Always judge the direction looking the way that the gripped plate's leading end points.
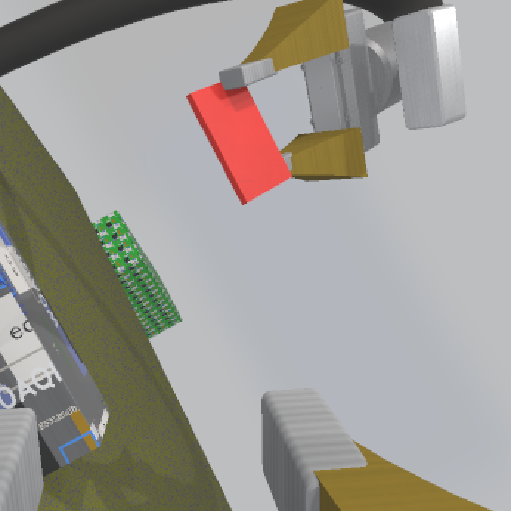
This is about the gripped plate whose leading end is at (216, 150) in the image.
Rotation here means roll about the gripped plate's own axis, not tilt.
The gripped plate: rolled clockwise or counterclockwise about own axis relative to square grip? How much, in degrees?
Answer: 19.5 degrees clockwise
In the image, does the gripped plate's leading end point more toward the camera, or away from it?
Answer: toward
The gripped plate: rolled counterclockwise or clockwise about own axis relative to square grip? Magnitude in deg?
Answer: 19.5 degrees clockwise
